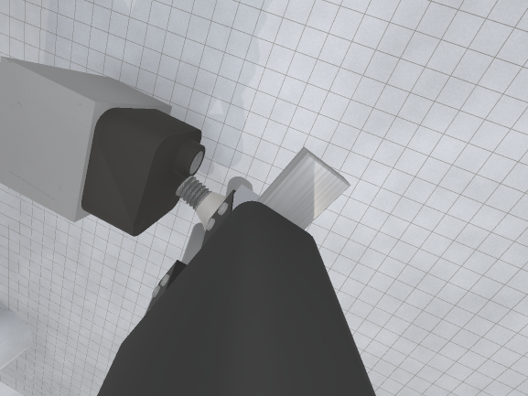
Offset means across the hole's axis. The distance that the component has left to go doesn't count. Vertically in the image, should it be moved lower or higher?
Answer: Higher
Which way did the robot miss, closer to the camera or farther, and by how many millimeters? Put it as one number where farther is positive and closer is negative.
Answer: -7 mm
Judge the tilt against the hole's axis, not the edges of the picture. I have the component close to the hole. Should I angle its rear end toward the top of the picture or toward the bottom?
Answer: Top
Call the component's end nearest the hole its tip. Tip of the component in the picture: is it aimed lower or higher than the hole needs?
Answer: higher
